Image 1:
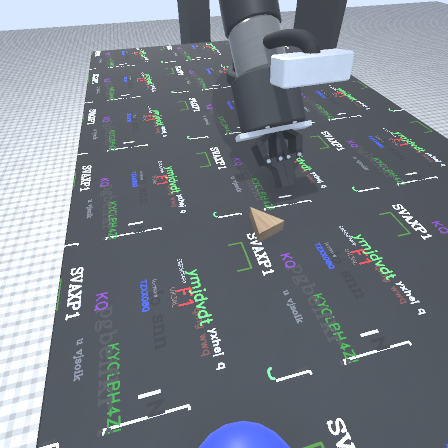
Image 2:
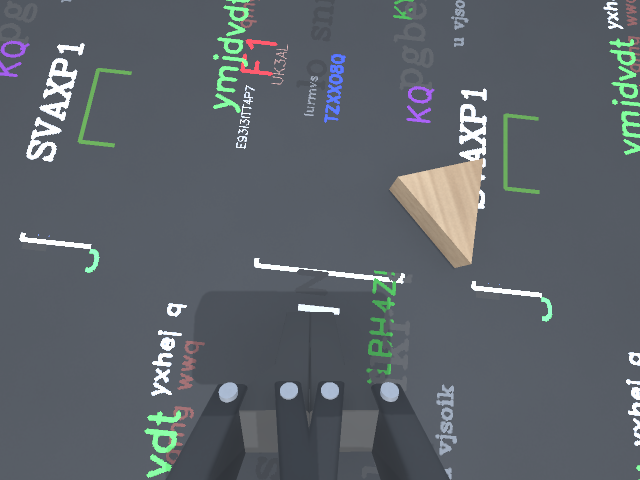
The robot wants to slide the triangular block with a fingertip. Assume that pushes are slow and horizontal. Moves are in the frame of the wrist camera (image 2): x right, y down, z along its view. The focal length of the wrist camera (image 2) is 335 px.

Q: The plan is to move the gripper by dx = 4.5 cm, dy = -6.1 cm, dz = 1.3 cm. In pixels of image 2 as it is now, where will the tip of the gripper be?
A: [426, 167]

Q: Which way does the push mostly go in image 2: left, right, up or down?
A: up

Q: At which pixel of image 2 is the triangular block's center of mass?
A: [443, 204]

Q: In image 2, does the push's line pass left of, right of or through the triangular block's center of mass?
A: Left of it

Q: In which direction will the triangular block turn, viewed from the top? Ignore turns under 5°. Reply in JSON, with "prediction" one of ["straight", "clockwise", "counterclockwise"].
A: {"prediction": "clockwise"}
